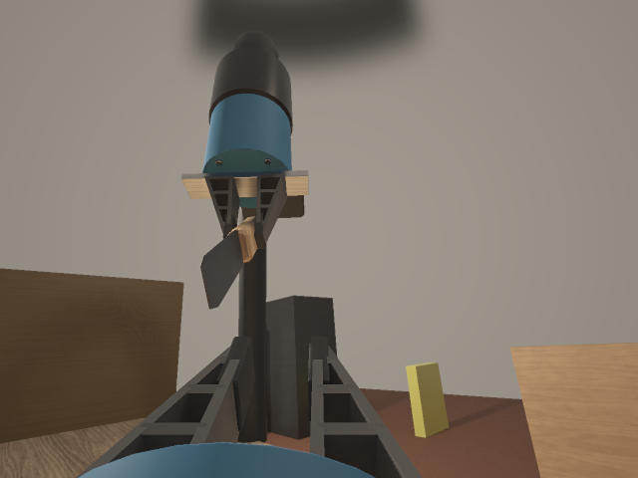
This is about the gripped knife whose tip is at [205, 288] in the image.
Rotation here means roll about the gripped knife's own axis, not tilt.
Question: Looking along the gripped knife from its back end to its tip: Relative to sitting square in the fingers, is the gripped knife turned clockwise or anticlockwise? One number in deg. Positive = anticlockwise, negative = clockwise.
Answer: -6
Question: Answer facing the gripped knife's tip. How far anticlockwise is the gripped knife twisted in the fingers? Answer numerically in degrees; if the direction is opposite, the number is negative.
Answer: 6
